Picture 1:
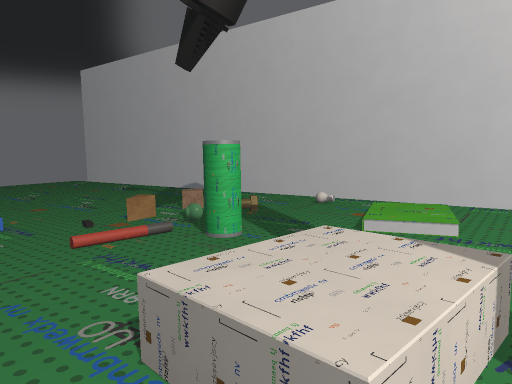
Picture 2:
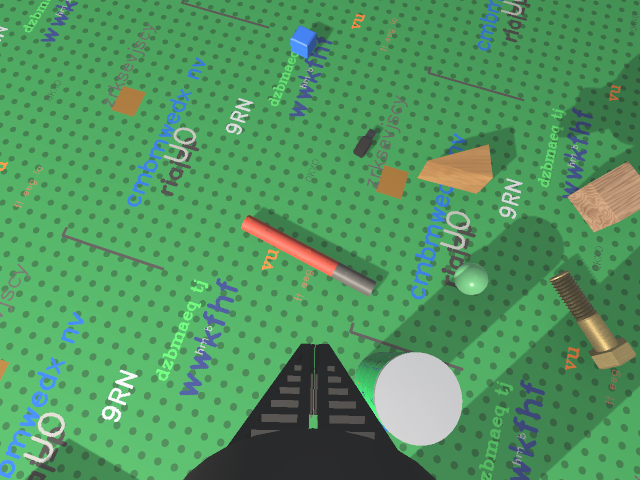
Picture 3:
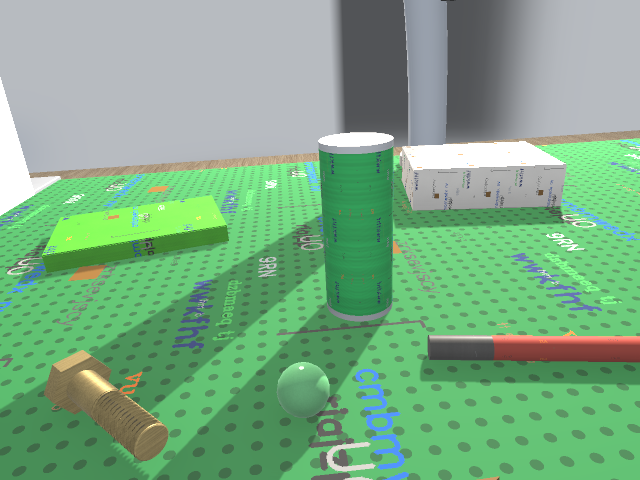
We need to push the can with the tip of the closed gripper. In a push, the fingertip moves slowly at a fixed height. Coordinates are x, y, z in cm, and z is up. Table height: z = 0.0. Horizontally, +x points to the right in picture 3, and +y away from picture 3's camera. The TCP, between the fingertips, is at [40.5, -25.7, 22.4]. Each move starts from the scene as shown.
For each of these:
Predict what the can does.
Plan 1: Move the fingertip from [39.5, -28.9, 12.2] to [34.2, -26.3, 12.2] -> It starts to tip over.
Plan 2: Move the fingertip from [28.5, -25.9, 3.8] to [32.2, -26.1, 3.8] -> It slides along, and stays upright.
